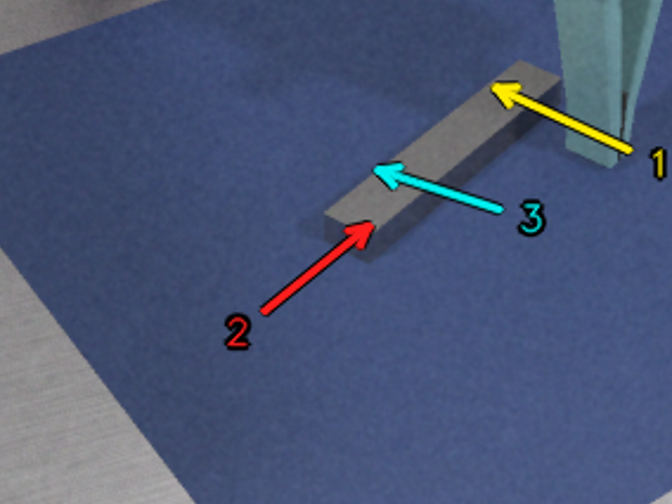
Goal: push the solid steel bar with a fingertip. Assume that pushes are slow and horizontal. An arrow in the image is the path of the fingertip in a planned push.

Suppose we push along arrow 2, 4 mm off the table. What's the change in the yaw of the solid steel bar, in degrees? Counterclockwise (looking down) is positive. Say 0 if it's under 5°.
0
